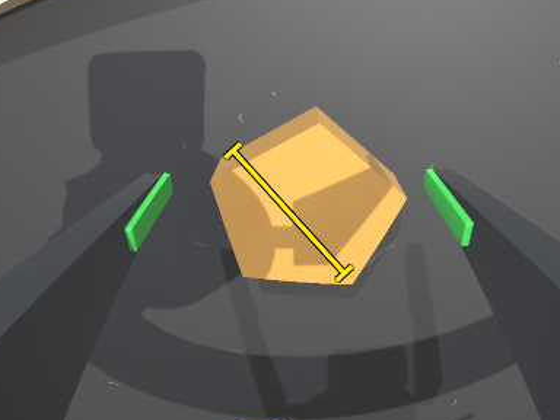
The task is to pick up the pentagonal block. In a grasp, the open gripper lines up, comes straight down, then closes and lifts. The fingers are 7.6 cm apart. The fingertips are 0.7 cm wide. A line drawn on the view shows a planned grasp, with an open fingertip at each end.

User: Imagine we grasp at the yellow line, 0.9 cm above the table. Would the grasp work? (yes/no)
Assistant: yes
